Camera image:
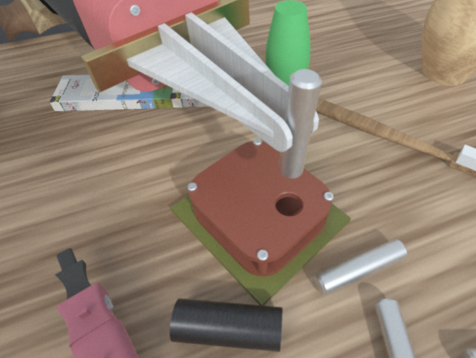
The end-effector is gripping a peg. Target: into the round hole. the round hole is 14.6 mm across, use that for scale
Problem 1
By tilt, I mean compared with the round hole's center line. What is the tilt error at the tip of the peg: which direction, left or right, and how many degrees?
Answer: Left, 3°
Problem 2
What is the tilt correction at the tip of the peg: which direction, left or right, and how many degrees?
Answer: Right, 3°
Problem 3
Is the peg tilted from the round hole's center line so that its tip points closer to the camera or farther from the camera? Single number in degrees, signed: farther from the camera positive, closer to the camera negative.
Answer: -3
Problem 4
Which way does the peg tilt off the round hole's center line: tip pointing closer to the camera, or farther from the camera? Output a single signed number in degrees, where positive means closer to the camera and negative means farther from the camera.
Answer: 3
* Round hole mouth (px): (289,203)
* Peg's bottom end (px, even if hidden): (290,170)
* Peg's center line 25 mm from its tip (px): (297,130)
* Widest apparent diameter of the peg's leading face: 19 px
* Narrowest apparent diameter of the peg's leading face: 14 px
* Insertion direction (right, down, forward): [0.00, 0.63, 0.78]
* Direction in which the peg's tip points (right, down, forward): [-0.05, 0.66, 0.75]
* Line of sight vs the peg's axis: 42°
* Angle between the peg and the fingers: 90°
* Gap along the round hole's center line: 2.80 cm
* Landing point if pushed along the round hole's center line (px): (287,204)
